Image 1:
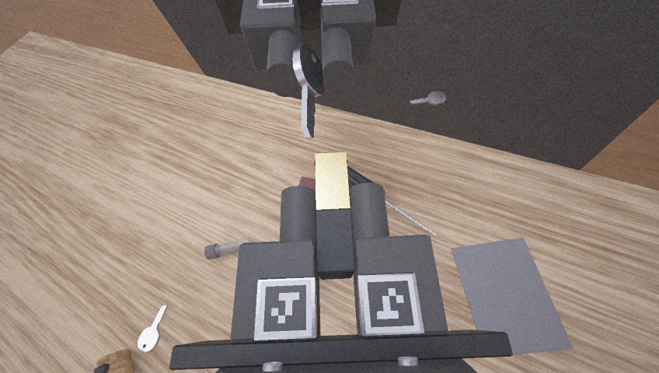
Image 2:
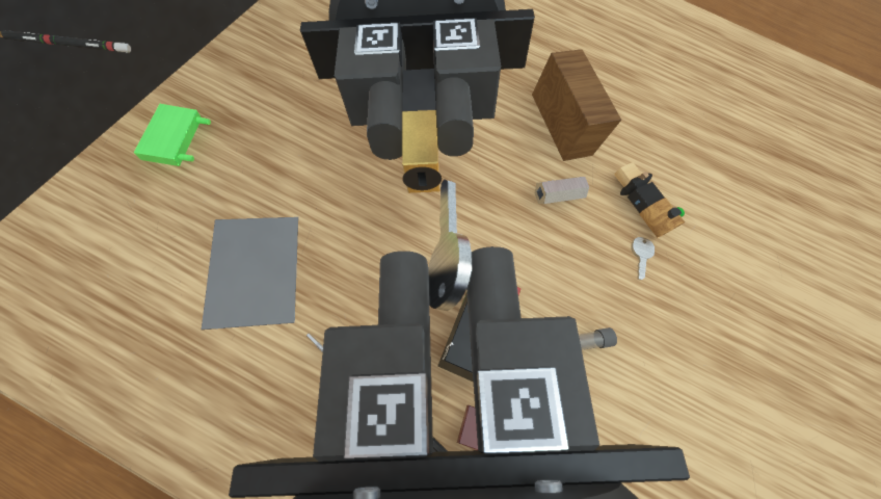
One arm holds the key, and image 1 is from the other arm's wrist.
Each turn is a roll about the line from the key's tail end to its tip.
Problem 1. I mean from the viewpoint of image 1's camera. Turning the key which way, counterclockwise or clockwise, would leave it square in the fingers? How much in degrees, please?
27.4° clockwise

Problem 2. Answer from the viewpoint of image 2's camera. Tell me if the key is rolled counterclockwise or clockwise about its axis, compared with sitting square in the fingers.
clockwise

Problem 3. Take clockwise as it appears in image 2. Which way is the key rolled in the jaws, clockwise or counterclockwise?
clockwise

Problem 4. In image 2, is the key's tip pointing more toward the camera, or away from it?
away

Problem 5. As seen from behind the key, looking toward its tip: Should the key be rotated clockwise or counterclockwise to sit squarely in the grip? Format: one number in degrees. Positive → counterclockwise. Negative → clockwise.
+27.4
